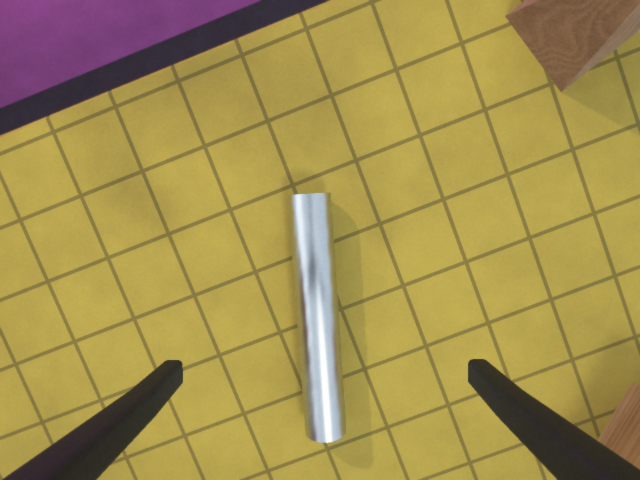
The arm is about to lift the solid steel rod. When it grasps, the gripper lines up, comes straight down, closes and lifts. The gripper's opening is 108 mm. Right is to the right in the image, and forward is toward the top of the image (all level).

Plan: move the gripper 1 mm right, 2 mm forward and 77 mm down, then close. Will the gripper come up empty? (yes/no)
no

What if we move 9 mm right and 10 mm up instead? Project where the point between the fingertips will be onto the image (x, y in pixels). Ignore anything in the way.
(350, 383)

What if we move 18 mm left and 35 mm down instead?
(285, 342)
